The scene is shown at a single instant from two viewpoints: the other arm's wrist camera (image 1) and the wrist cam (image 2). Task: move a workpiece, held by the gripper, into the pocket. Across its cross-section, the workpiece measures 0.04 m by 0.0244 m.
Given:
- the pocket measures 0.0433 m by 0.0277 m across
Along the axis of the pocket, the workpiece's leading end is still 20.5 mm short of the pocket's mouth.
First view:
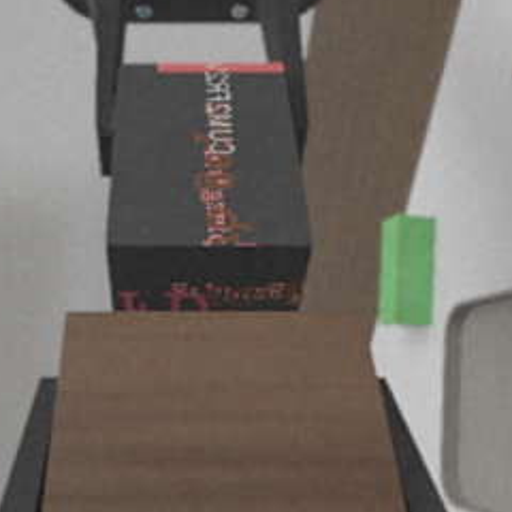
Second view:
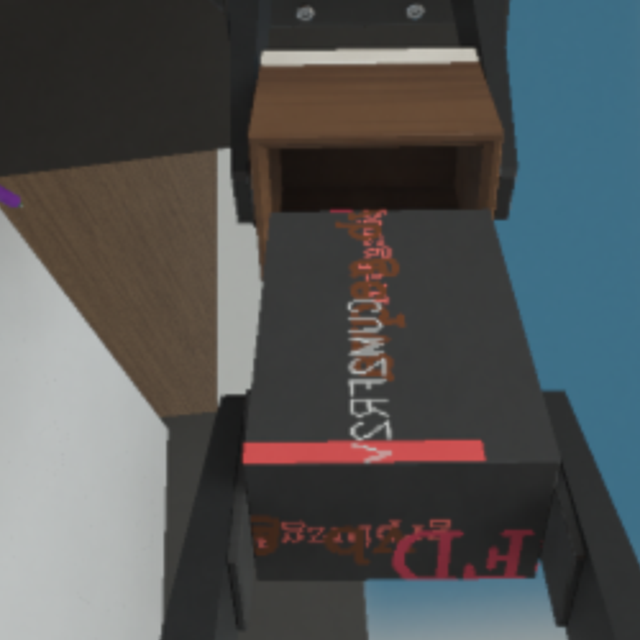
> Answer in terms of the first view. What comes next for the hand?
It's lined up and straight, so slide it straight in.
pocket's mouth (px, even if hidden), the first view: (210, 369)
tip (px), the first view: (206, 288)
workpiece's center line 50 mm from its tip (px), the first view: (200, 137)
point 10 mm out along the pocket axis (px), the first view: (208, 327)
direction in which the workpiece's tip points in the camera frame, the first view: [0.00, 0.79, -0.61]
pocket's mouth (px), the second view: (374, 212)
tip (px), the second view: (378, 266)
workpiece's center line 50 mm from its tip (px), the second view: (393, 455)
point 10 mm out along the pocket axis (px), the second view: (376, 237)
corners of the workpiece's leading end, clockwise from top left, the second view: (270, 211), (490, 208), (478, 316), (277, 319)
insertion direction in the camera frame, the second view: [0.00, -0.64, 0.77]
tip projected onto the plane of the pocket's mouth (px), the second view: (374, 212)
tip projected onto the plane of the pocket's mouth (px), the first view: (210, 369)

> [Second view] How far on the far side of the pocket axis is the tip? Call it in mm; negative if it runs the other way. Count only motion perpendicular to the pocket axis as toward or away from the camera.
0.0
